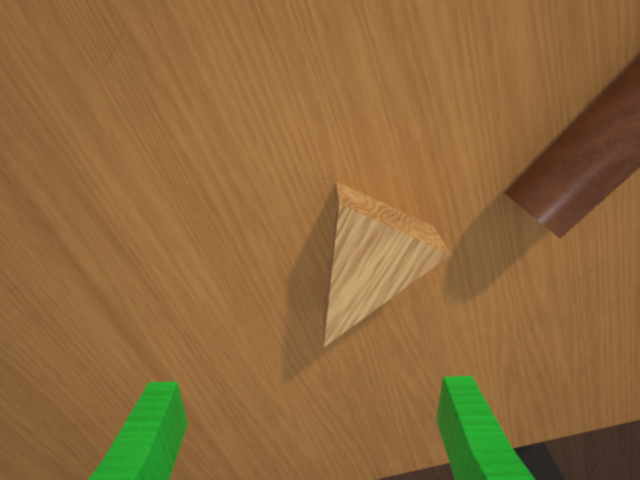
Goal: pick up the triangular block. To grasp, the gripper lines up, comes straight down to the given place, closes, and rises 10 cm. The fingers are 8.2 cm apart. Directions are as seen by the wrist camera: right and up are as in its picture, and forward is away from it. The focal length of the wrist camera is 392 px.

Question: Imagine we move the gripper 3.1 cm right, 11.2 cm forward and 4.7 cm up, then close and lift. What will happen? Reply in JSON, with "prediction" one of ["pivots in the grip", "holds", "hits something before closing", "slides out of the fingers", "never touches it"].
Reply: {"prediction": "hits something before closing"}

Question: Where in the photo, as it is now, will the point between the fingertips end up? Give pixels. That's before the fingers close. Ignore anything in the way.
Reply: (366, 246)
